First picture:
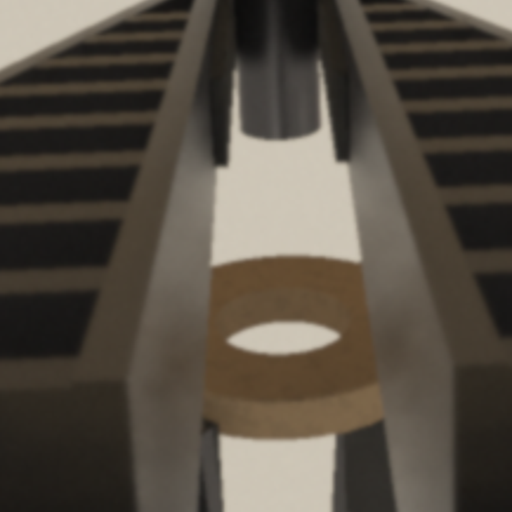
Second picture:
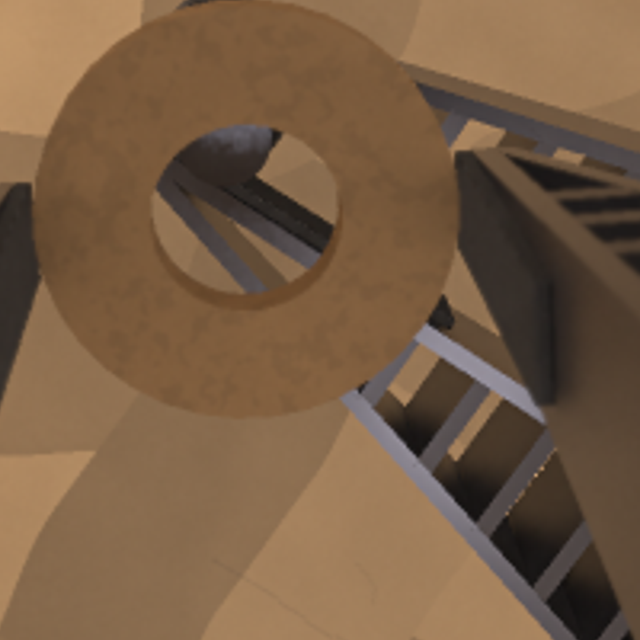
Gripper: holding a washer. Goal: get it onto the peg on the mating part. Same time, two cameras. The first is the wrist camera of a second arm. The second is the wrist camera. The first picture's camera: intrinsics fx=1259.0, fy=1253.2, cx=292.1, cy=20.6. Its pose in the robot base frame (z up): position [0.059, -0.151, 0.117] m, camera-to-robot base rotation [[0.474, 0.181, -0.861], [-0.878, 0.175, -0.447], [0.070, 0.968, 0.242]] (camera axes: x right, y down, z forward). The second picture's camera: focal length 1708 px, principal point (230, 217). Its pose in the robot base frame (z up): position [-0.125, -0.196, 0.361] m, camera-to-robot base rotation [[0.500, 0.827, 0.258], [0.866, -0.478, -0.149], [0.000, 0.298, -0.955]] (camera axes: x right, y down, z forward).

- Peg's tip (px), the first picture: (280, 126)
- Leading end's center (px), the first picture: (283, 318)
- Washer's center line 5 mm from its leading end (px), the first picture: (284, 351)
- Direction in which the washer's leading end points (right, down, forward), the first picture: [-0.03, -0.97, -0.25]
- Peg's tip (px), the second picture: (224, 140)
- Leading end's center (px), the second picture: (245, 204)
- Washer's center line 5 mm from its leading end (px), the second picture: (246, 217)
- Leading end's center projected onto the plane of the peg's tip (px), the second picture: (240, 143)
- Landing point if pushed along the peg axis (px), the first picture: (275, 131)

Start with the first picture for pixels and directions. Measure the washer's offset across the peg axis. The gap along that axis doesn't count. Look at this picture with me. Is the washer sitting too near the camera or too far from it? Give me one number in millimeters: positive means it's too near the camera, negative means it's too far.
+1.8 mm

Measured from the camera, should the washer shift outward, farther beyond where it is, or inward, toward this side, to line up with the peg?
Outward

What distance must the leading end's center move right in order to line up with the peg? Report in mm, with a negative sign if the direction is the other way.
0.7

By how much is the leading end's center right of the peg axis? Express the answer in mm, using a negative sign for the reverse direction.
-0.7

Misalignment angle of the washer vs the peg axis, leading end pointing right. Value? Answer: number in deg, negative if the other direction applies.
0

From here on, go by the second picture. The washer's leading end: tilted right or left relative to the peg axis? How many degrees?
0°
